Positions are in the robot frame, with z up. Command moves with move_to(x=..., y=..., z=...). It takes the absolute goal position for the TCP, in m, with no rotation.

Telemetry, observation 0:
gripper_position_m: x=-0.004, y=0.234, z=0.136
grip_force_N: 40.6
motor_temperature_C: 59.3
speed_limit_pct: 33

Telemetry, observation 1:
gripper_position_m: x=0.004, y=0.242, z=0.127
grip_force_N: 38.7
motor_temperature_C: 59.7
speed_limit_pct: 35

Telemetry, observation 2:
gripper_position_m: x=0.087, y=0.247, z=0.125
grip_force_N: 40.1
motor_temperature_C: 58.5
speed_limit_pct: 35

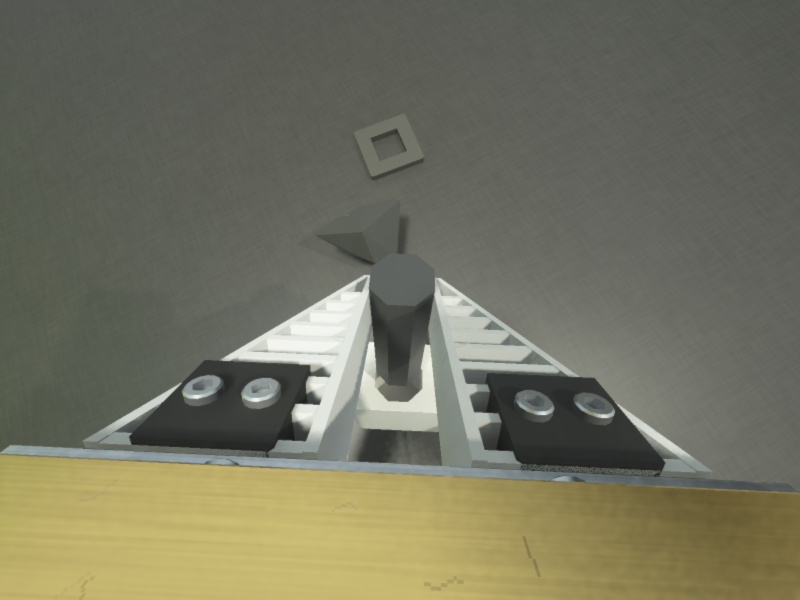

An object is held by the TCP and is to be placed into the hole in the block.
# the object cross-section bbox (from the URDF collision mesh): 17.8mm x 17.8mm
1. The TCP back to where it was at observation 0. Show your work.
Now at x=0.087, y=0.247, z=0.125
Move by x=-0.091, y=-0.013, z=0.011
x: 0.087 - 0.091 = -0.004
y: 0.247 - 0.013 = 0.234
z: 0.125 + 0.011 = 0.136
Answer: move_to(x=-0.004, y=0.234, z=0.136)
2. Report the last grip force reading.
40.1 N
